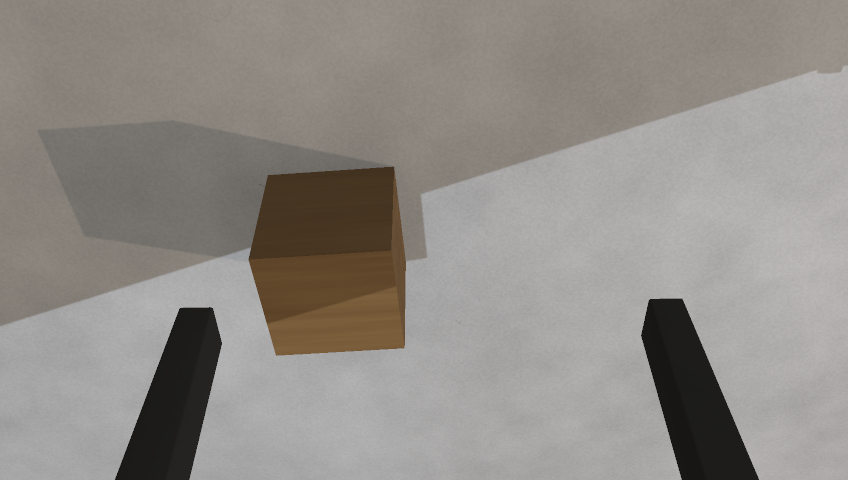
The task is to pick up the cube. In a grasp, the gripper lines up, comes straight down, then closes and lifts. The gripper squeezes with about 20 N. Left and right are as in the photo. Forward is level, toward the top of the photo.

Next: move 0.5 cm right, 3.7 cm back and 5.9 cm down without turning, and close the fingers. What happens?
A finger hits the cube on the way in.

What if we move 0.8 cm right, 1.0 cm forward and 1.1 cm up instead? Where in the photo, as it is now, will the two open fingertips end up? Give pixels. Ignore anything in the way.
(246, 332) and (722, 324)
